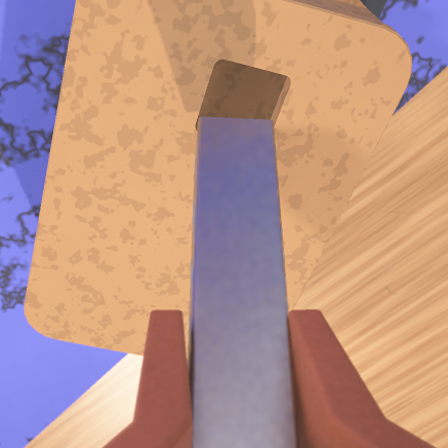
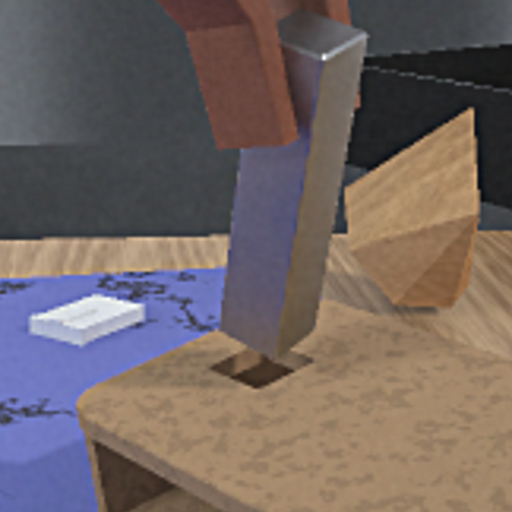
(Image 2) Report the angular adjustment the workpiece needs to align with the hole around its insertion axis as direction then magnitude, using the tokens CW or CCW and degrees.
CW 13
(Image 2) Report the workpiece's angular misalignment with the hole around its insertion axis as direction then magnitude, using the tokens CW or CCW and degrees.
CCW 13
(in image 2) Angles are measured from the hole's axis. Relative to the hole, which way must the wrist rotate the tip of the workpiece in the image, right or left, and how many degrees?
Right, 12 degrees
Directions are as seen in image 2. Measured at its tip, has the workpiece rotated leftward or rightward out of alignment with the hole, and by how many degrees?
Leftward, 12°
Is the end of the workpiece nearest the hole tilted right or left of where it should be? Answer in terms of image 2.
left
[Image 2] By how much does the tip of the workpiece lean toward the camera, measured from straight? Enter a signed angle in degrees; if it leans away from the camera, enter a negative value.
-14°
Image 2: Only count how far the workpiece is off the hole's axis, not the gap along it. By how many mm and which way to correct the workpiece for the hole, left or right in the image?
1.7 mm left
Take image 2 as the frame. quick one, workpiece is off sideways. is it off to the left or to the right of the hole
to the right
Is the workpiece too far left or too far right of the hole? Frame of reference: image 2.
right
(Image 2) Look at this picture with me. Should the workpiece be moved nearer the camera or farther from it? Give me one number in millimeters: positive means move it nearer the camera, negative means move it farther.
-4.4 mm
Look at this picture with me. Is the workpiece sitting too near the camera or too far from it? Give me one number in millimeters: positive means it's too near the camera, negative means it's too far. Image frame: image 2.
+4.4 mm
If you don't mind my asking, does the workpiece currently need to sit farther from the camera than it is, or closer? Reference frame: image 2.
farther
